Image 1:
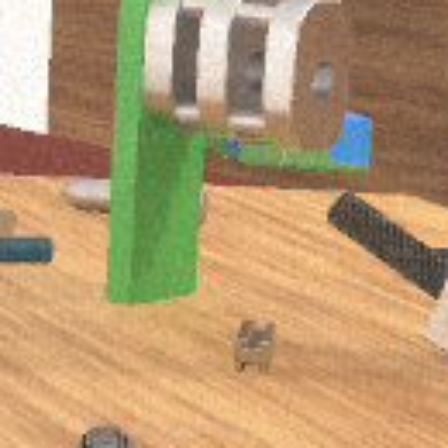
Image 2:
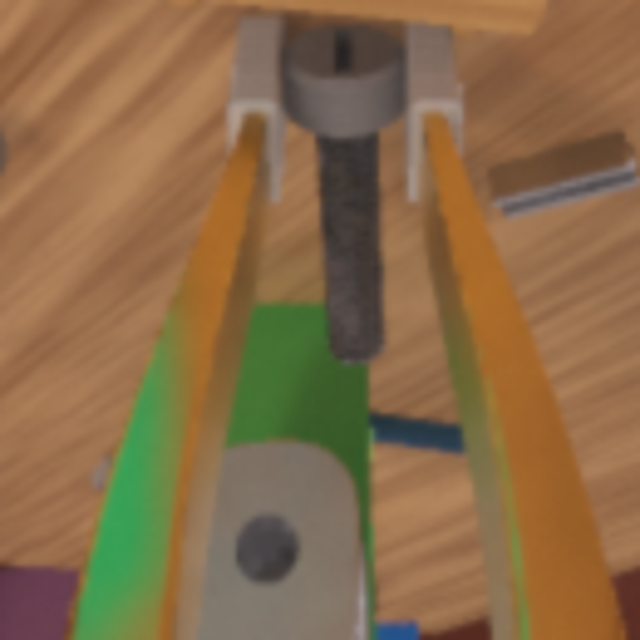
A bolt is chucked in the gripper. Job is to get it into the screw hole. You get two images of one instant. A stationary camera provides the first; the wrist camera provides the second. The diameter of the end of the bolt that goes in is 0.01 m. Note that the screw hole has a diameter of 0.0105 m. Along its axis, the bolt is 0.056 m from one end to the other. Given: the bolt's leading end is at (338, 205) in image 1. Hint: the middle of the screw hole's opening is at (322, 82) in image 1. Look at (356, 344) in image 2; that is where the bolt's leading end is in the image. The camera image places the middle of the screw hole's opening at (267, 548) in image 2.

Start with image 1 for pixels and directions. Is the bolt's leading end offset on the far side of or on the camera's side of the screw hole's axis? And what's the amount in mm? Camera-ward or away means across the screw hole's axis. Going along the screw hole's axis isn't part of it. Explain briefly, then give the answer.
Image 1: tip at (338, 205), screw hole at (322, 82)
Image 2: tip at (356, 344), screw hole at (267, 548)
Let g be the gap along the axis, d the offset away from image 1's camera, and s the offset downward in image 1
s ≈ 28.6 mm
In image 1 it looks 7.1 mm out along the axis: 0.88 g + 0.47 d - 0.01 s = 7.1
In image 2 it looks 24.5 mm across the axis (right is positive): -0.88 d + 0.47 s = 24.5
Solving: g = 15.1 mm, d = -12.6 mm
Final answer: Camera's side, 12.6 mm

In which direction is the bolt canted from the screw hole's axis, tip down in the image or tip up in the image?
Up

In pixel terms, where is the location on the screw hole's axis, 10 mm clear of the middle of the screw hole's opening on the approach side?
(359, 88)

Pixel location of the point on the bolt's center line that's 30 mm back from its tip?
(435, 275)

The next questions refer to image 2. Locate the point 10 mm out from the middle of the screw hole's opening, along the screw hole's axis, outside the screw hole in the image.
(261, 530)

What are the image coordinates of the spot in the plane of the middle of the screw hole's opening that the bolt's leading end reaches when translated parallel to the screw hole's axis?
(360, 379)

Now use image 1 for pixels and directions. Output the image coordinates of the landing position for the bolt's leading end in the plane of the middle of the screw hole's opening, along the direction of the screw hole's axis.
(283, 196)
